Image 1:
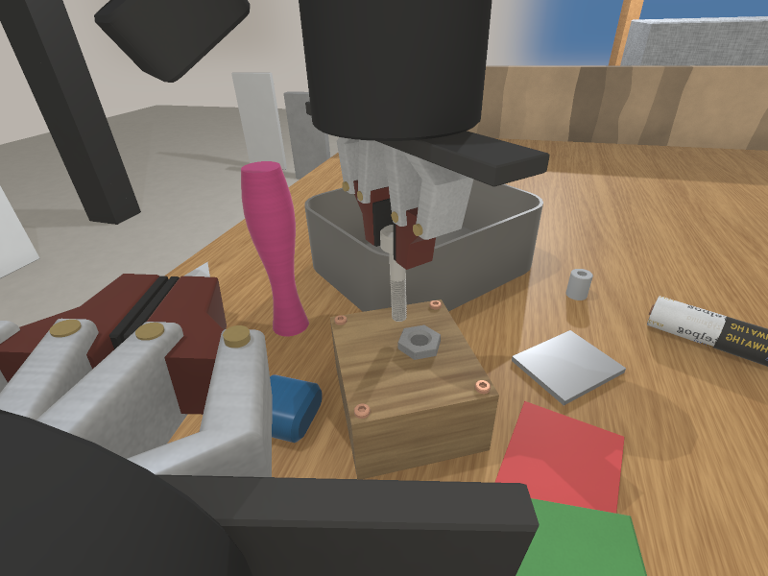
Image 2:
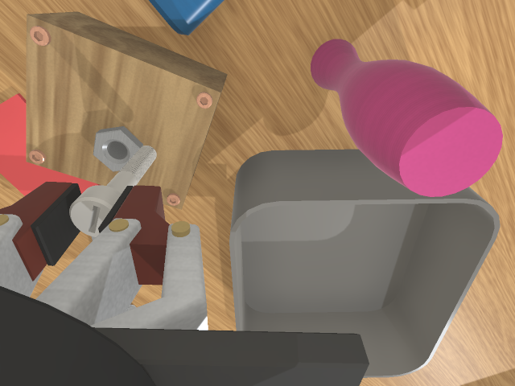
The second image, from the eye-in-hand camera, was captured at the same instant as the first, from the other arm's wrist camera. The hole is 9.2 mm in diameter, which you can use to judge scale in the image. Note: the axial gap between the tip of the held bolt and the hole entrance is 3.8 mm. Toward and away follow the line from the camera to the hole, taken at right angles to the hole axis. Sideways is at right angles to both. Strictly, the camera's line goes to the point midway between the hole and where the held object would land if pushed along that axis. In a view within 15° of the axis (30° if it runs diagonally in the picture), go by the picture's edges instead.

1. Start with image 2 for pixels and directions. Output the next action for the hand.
Move the held bolt 10.8 mm left and 11.7 mm farther from the camera. Then guide it straight in.
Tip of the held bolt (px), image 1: (399,317)
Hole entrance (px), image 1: (419,337)
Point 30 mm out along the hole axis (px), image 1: (420,288)
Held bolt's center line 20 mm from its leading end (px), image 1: (398,286)
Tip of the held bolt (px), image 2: (148,153)
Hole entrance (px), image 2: (116,151)
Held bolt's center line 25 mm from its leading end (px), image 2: (126,179)
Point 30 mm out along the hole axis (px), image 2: (85,185)
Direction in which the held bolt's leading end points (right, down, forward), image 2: [0.01, -0.51, 0.86]
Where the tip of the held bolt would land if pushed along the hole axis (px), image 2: (150,149)
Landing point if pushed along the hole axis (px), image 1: (399,323)
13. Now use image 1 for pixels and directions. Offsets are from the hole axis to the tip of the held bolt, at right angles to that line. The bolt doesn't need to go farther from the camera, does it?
No, it doesn't.
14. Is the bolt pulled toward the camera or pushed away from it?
pushed
